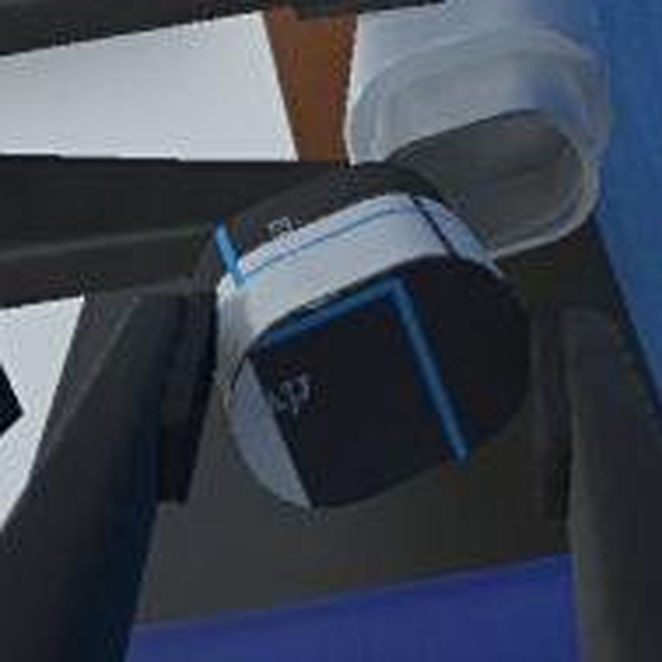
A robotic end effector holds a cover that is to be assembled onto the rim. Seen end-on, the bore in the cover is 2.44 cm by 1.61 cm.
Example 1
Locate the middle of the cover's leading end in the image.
(326, 268)

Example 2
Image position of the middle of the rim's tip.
(483, 190)

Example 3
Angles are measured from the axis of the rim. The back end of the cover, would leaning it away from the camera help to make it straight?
Yes

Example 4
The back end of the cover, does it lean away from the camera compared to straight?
No

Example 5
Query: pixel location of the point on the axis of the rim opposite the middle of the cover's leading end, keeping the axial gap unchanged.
(484, 207)

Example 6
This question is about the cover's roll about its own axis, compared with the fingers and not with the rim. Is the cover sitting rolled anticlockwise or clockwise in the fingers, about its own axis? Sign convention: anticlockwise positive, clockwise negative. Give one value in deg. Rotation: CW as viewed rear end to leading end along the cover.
22

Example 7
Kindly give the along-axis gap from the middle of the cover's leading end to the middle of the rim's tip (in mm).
3.8 mm

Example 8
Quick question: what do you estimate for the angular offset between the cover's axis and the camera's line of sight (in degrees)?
25 deg

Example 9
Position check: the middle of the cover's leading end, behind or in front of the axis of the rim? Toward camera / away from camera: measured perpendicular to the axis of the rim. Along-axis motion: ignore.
Behind

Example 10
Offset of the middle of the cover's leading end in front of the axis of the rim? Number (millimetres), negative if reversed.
-7.5

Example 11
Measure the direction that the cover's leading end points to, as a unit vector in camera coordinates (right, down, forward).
[-0.23, -0.17, 0.96]

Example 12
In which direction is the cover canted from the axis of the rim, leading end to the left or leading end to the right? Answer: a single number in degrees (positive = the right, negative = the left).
-15

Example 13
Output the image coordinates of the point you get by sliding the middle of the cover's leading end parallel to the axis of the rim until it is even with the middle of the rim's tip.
(329, 250)

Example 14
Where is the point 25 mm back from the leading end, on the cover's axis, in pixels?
(382, 377)

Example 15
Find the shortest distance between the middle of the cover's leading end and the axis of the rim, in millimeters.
17.3 mm

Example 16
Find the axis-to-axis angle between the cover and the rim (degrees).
16 deg
